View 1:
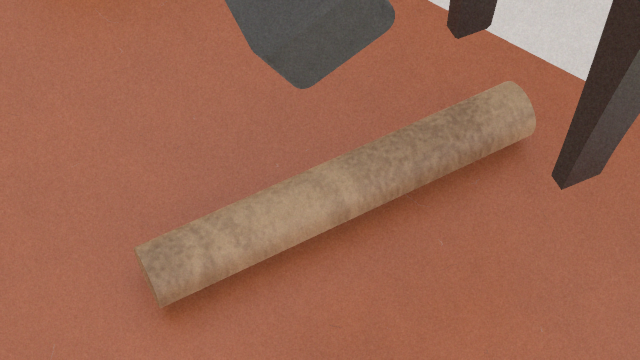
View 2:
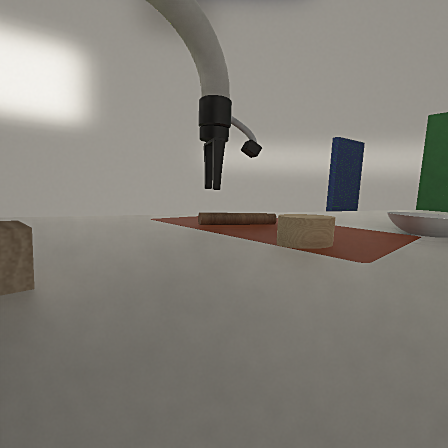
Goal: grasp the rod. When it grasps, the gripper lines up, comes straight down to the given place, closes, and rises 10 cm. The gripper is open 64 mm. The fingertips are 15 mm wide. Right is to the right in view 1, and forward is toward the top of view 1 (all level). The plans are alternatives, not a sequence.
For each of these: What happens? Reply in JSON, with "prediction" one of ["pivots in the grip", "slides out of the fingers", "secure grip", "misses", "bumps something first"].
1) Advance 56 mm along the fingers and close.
{"prediction": "bumps something first"}
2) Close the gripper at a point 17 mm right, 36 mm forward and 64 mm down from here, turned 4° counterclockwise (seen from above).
{"prediction": "secure grip"}
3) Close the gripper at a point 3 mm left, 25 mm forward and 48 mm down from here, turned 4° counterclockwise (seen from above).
{"prediction": "slides out of the fingers"}
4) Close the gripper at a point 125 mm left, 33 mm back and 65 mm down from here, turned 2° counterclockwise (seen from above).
{"prediction": "secure grip"}
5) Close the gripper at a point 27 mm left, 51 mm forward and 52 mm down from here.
{"prediction": "bumps something first"}
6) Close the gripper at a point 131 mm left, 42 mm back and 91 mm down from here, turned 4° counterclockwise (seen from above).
{"prediction": "bumps something first"}
